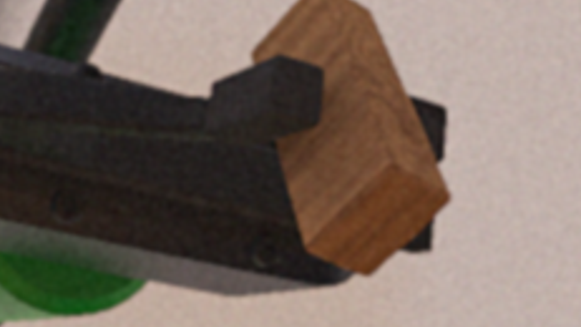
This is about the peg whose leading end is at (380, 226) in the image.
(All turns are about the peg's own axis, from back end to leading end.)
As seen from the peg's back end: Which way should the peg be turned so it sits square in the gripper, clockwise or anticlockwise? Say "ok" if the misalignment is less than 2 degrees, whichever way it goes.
clockwise
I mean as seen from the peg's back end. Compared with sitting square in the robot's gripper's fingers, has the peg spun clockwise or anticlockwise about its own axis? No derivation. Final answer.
anticlockwise
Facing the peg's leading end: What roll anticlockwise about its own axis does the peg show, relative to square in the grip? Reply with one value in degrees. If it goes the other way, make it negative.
-10
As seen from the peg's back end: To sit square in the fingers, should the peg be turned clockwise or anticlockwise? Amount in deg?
10 degrees clockwise
